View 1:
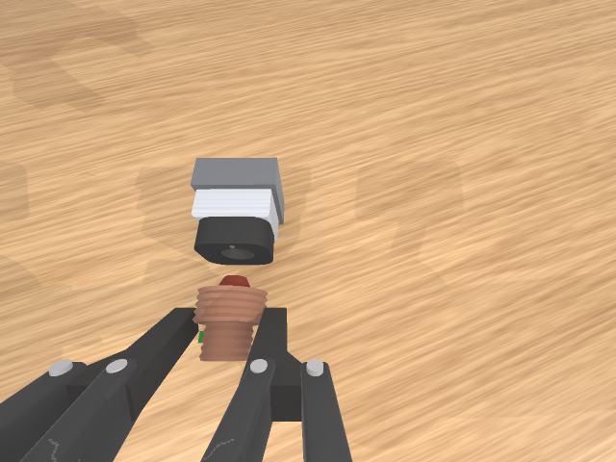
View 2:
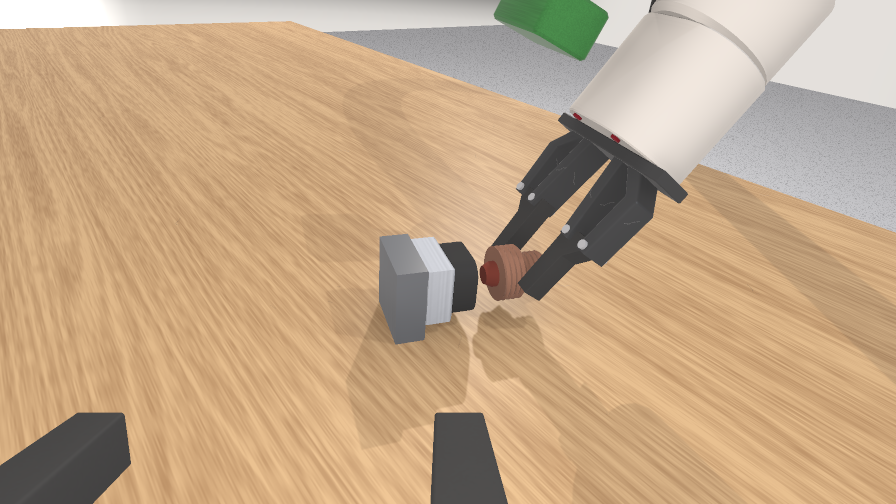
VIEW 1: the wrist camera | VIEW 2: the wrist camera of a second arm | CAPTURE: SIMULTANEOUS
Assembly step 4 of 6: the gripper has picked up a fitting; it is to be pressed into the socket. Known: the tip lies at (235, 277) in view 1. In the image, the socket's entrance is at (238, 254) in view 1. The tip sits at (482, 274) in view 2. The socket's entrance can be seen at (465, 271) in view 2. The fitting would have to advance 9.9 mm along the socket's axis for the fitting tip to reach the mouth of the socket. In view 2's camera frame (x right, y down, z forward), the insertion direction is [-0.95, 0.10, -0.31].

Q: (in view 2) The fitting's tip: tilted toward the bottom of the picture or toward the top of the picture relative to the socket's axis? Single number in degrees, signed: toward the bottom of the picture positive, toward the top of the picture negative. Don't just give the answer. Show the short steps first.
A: Tip at (482, 274)
20 mm back along its center line: (517, 270)
If it were straight, that would be at (517, 270)
The difference has a component of 0.1 px toward the bottom of the picture
At about 1.88 px/mm, that's 0.1 / 1.88 = 0.1 mm
Its back end leans asin(0.1 / 20) = 0° that way
Final answer: 0

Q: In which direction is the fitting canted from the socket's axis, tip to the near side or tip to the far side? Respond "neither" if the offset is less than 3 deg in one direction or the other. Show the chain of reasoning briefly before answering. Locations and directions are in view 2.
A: Tip at (482, 274)
20 mm back along its center line: (517, 270)
If it were straight, that would be at (517, 270)
The difference has a component of 0.1 px to the near side
At about 0.79 px/mm, that's 0.1 / 0.79 = 0.1 mm
Its back end leans asin(0.1 / 20) = 0° that way
Final answer: neither

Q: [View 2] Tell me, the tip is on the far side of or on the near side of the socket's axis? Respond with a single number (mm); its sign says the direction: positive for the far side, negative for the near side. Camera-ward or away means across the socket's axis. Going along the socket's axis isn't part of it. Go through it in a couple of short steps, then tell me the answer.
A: View 2: tip at (482, 274), socket at (465, 271)
View 1: tip at (235, 277), socket at (238, 254)
Let g be the gap along the axis, d the offset away from view 2's camera, and s the offset downward in view 2
s ≈ 3.1 mm
In view 2 it looks 8.9 mm out along the axis: 0.94 g - 0.33 d = 8.9
In view 1 it looks 0.1 mm across the axis (right is positive): 0.95 d - 0.31 s = 0.1
Solving: g = 9.9 mm, d = 1.1 mm
Final answer: 1.1
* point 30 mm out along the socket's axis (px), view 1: (229, 326)
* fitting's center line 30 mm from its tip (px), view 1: (226, 353)
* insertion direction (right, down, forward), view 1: [0.00, -0.91, 0.41]
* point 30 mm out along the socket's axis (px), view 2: (517, 264)
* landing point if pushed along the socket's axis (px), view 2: (465, 277)
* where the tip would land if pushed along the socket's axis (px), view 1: (238, 256)
